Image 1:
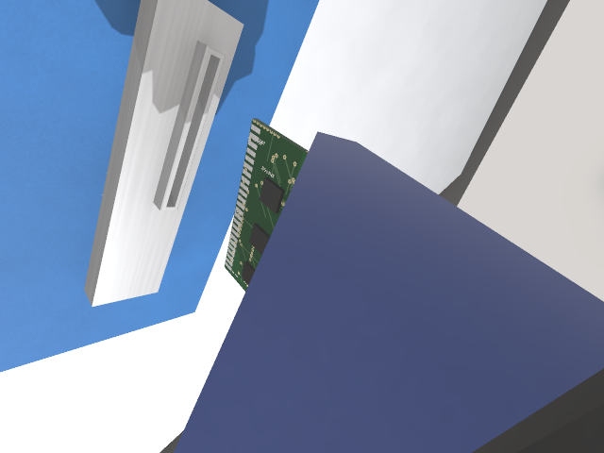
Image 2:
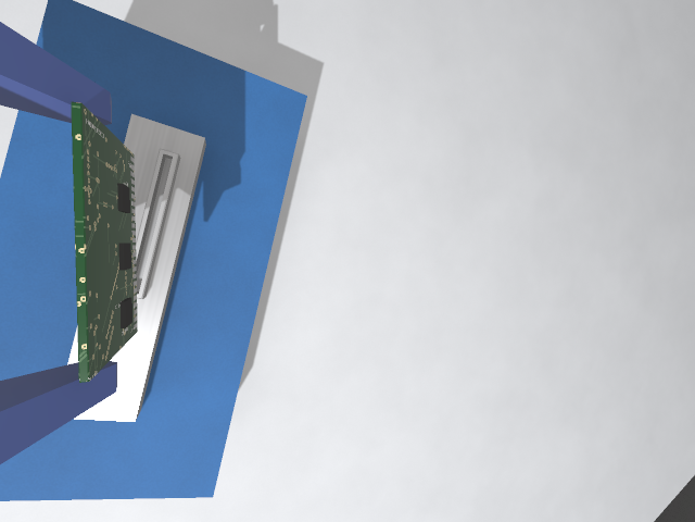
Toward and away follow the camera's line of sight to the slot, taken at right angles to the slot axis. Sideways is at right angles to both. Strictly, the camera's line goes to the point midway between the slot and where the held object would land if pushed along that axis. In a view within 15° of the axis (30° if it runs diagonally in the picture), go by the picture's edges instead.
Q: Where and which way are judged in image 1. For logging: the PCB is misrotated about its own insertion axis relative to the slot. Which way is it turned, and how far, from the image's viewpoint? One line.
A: counterclockwise 13.2 degrees

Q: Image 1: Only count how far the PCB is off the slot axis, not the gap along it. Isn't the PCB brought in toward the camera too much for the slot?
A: No

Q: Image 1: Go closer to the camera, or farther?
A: Closer.

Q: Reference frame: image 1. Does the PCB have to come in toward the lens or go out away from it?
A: in

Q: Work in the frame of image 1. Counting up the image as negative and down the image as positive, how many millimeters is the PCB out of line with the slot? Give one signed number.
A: +5.4 mm
